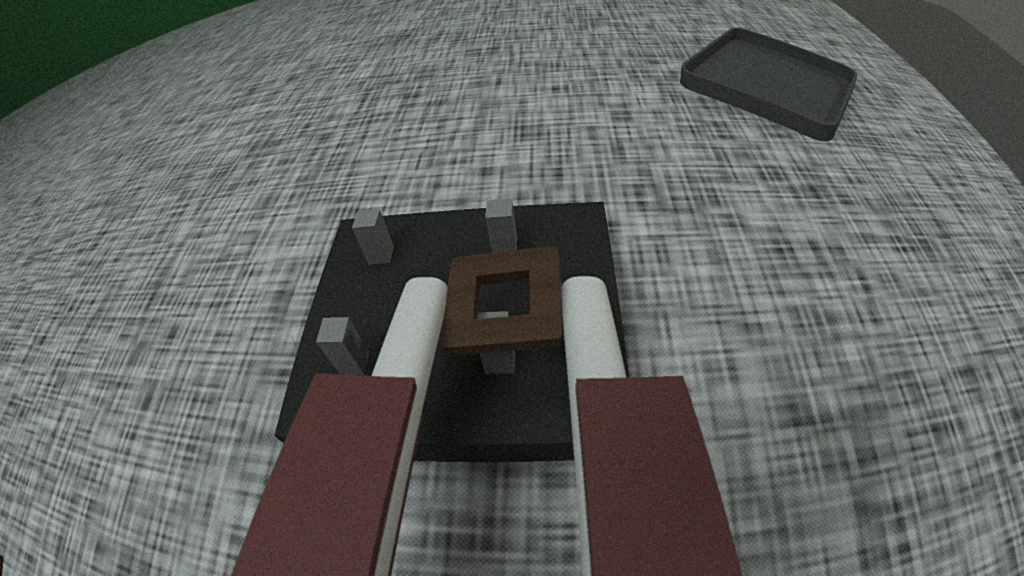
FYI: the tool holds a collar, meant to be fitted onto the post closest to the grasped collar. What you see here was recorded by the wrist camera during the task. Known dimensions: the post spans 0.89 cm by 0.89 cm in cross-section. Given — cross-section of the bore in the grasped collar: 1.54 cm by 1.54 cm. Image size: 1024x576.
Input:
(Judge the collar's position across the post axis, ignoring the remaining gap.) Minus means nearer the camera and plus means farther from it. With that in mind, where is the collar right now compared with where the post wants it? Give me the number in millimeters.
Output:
+4.4 mm
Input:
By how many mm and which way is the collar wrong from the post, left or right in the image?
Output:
4.7 mm right
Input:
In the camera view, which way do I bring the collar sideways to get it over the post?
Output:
To the left
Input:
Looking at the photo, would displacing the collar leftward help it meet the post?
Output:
Yes
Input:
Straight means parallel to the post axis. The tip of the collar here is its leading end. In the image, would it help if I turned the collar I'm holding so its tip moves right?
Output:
No
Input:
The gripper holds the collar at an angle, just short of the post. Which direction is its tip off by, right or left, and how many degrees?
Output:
Right, 5 degrees
